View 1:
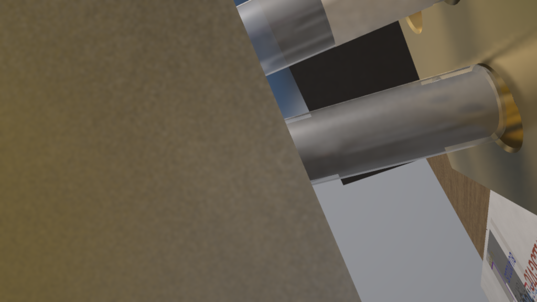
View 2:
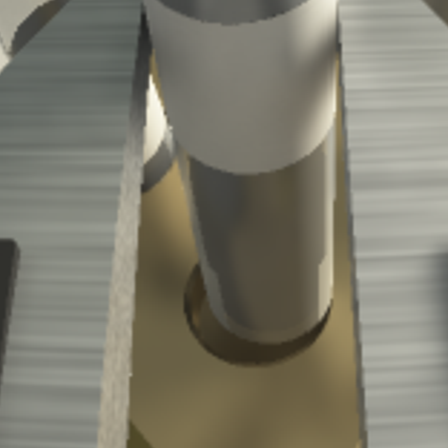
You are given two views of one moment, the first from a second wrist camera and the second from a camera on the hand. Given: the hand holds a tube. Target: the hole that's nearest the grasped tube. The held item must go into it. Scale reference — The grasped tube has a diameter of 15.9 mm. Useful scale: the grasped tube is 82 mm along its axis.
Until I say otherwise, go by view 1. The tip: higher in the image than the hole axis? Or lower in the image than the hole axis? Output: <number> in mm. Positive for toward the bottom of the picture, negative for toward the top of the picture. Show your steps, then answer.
Tip at (488, 101), hole at (494, 108)
Gap along the axis ≈ 0.8 mm
Pushed straight in, it lands at (492, 100)
Its miss has a component of 8.3 px toward the top of the picture
Scale that way ≈ 5.05 px/mm
Offset = 8.3 / 5.05 = 1.6 mm
So: -1.6
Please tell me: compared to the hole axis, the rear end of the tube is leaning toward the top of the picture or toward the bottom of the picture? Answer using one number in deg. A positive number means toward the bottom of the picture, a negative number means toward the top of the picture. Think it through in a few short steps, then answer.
Tip at (488, 101)
30 mm back along its center line: (339, 141)
If it were straight, that would be at (343, 153)
The difference has a component of 12.7 px toward the top of the picture
At about 4.63 px/mm, that's 12.7 / 4.63 = 2.7 mm
Its rear end leans asin(2.7 / 30) = 5° that way, so its tip points toward the bottom of the picture
So: -5
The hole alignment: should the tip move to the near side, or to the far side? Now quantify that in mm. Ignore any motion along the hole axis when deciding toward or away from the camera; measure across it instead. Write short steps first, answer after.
View 1: tip at (488, 101), hole at (494, 108)
View 2: tip at (269, 289), hole at (257, 297)
Let g be the gap along the axis, d the offset away from view 1's camera, and s the offset downward in view 1
s ≈ -1.6 mm
In view 1 it looks 0.5 mm out along the axis: 0.94 g + 0.34 d = 0.5
In view 2 it looks 0.5 mm out along the axis: 0.38 g + 0.79 d - 0.48 s = 0.5
Solving: g = 0.8 mm, d = -0.7 mm
So: 0.7 mm to the far side
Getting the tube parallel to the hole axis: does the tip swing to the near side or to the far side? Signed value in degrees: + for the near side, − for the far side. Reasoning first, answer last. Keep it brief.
If it were straight, the tube would be seen about 70° from end-on
It's seen about 70° from end-on
Its rear end leans 70 - 70 = 0°
So: 0
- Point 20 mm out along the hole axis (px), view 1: (395, 143)
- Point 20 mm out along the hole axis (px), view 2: (235, 232)
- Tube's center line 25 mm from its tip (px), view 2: (259, 189)
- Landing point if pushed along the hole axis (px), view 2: (270, 292)
